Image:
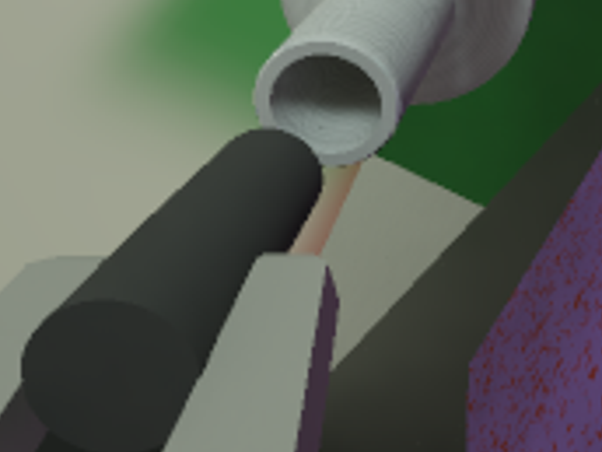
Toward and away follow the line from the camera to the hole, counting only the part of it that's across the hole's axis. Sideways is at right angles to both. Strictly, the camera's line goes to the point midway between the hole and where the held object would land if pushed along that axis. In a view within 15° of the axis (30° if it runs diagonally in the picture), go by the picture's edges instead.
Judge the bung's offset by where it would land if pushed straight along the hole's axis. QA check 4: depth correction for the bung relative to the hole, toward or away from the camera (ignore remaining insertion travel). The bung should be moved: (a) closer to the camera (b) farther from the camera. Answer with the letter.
a

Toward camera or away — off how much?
3.3 mm away from the camera.

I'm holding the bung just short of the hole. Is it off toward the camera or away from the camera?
It's off away from the camera.

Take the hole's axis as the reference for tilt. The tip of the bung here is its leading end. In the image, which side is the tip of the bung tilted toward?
Right

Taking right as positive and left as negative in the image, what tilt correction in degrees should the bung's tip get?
-2°

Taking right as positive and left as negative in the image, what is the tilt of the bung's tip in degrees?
2°

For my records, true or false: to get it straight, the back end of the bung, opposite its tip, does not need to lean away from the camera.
False
